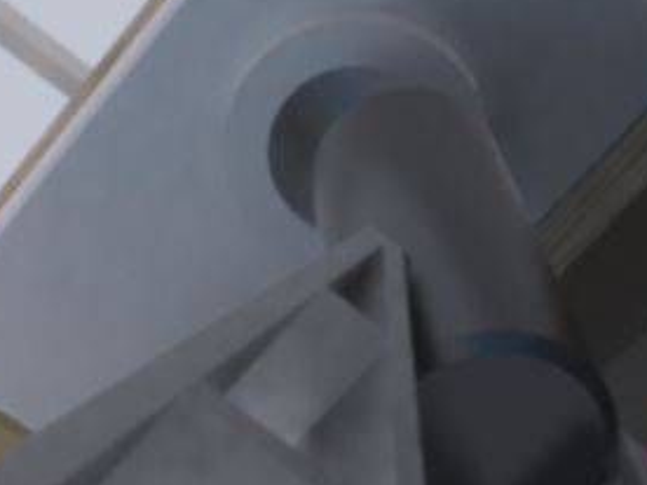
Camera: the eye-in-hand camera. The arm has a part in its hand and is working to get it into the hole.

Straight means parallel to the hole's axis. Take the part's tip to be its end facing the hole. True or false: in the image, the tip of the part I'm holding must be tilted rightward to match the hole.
True

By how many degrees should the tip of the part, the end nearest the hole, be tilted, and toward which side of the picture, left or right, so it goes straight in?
6° to the right

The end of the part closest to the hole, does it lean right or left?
It leans left.

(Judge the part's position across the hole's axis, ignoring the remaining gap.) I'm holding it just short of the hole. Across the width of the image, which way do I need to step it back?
To the left.

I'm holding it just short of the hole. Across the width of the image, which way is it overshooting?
To the right.

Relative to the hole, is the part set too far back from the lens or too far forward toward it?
Too far forward toward the lens, 1.3 mm.

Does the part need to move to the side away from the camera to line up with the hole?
Yes

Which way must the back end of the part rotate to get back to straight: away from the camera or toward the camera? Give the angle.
Toward the camera, 4°

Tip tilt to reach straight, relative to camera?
4° away from the camera.

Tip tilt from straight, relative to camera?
4° toward the camera.
